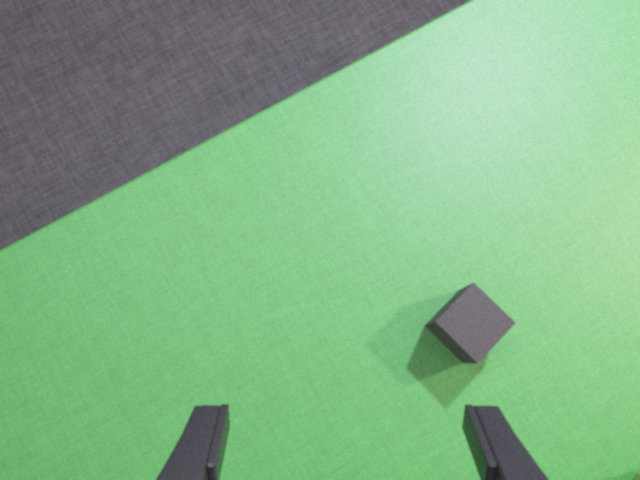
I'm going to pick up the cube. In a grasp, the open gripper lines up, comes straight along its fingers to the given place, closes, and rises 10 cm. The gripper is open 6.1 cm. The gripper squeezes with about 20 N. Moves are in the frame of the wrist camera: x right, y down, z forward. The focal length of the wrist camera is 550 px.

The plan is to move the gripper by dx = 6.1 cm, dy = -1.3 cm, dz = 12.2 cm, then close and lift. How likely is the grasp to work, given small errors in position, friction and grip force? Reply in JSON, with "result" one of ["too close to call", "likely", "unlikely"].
{"result": "too close to call"}

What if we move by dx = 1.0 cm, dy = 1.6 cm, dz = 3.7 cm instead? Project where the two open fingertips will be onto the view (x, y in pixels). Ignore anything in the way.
(277, 427) and (463, 428)

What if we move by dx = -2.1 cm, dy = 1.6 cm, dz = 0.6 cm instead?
(157, 465) and (381, 465)

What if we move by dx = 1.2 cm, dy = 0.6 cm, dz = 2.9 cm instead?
(282, 405) and (477, 405)
